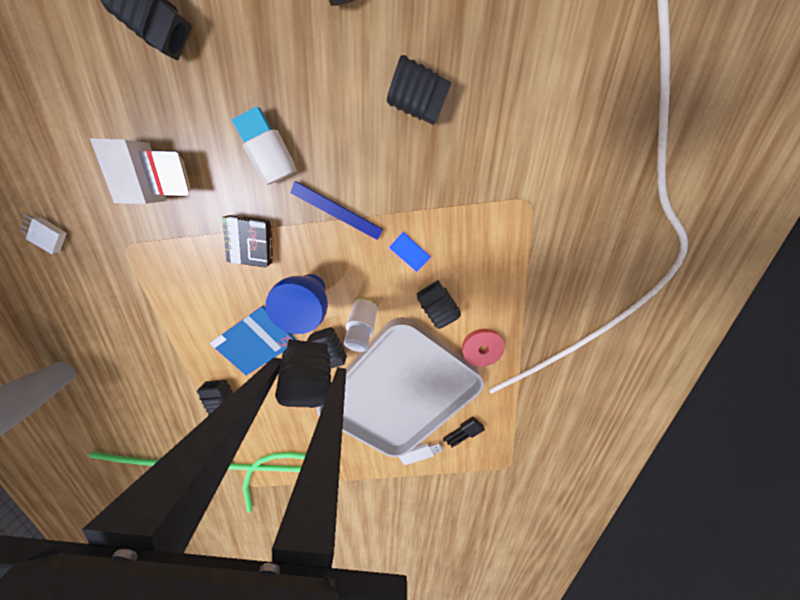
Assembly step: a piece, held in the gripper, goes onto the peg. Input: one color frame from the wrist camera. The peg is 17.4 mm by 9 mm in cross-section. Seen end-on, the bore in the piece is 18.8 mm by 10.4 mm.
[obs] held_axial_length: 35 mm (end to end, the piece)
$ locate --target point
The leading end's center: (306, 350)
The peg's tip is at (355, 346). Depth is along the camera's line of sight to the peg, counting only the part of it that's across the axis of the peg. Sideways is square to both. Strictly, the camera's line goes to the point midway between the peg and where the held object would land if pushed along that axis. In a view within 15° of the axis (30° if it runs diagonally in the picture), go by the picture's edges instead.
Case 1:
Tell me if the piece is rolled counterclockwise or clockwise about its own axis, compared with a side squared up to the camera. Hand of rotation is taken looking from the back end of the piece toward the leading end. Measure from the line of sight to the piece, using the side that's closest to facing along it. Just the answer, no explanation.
Clockwise
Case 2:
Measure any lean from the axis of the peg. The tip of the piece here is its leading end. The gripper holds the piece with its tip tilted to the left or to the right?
The tip is tilted to the left.
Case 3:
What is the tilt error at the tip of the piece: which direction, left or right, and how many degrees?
Left, 15.2°
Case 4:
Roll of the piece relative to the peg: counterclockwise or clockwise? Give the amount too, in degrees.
1.5° counterclockwise
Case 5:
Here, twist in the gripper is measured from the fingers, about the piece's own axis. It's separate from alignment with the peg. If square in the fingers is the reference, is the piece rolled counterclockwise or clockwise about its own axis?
Clockwise
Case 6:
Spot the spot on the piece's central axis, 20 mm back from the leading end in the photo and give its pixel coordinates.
(304, 373)
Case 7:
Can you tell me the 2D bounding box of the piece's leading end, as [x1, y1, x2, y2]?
[284, 338, 328, 361]
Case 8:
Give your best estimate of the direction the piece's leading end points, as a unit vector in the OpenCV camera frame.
[-0.24, -0.49, 0.84]
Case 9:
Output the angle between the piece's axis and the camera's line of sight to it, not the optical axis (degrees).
39.2
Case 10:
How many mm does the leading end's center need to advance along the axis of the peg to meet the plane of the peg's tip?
21 mm
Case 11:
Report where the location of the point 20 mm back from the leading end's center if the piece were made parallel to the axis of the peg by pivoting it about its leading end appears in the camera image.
(295, 371)
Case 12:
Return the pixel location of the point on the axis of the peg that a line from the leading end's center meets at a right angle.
(350, 365)
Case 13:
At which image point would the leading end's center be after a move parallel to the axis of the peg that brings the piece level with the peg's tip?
(315, 333)
